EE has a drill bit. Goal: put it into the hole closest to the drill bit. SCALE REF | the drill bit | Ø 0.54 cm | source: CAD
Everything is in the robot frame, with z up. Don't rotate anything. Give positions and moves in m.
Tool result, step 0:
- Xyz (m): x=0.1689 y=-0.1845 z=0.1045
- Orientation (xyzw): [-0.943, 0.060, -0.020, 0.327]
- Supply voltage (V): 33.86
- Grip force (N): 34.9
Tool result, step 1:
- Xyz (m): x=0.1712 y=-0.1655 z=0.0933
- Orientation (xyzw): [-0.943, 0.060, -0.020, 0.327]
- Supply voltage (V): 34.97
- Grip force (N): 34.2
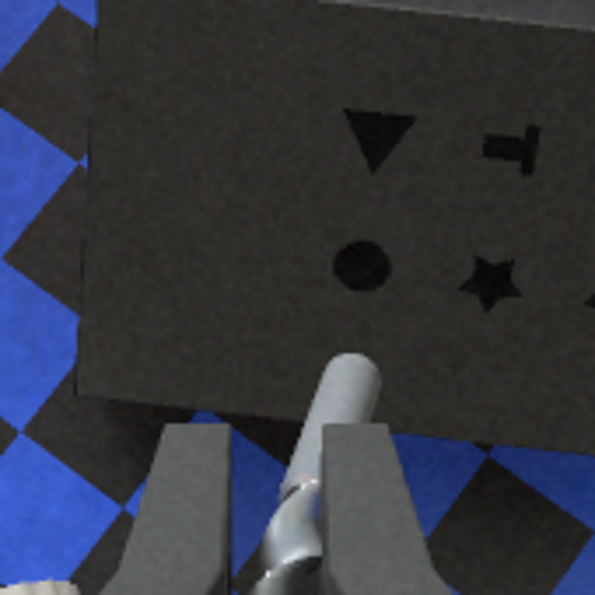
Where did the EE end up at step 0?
x=0.1689 y=-0.1845 z=0.1045
